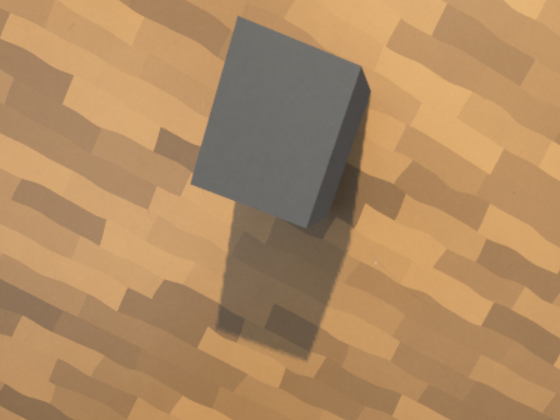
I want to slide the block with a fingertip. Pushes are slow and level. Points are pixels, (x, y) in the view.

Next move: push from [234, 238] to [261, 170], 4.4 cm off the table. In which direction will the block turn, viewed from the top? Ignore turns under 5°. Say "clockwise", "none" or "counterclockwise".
none
